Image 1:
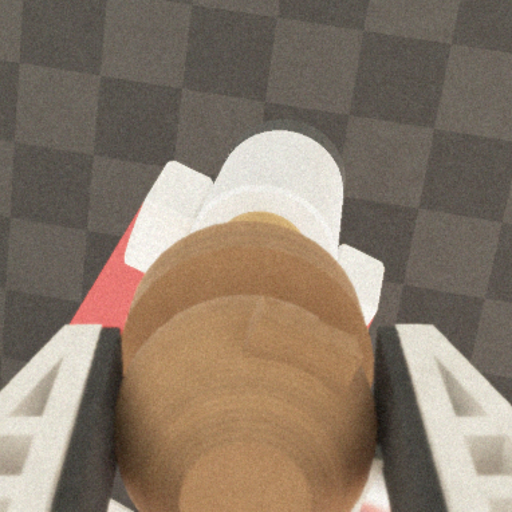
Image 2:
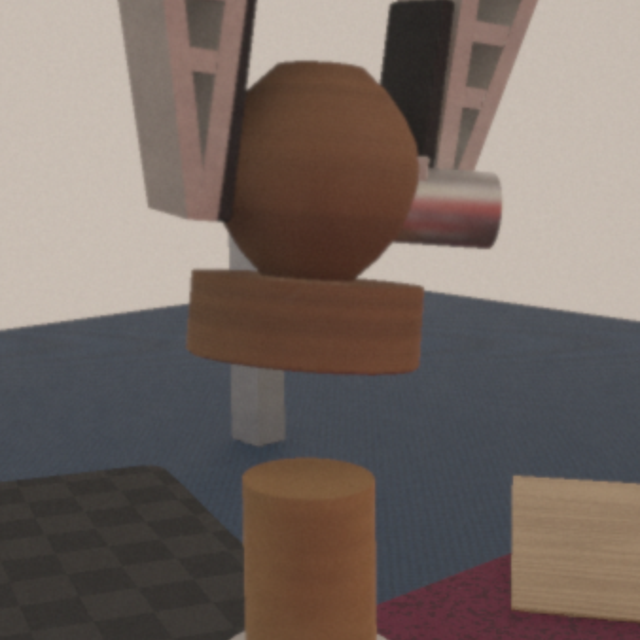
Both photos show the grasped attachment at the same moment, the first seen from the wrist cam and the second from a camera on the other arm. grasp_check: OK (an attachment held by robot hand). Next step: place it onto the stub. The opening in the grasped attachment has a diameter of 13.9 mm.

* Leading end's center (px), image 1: x=245, y=332
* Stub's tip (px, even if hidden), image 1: x=242, y=319
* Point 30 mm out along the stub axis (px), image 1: x=197, y=470
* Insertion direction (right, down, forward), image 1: [0.12, -0.30, 0.95]
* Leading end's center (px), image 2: x=301, y=358
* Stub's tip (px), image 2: x=308, y=477
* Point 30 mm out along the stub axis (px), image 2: x=303, y=181
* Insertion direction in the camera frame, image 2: [0.02, 1.00, 0.07]
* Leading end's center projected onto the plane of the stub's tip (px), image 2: x=302, y=464
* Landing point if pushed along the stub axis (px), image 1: x=258, y=288
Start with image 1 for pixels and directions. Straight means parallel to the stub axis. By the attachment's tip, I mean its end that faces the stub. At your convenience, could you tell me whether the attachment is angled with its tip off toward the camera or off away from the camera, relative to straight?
Away
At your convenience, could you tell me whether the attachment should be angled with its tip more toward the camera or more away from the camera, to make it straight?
Toward
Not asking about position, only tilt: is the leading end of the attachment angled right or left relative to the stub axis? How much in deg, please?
Left, 6°
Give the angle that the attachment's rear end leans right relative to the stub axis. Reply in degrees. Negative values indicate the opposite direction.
6
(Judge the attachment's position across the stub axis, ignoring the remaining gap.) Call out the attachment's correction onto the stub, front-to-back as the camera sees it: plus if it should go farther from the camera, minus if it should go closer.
+4.3 mm
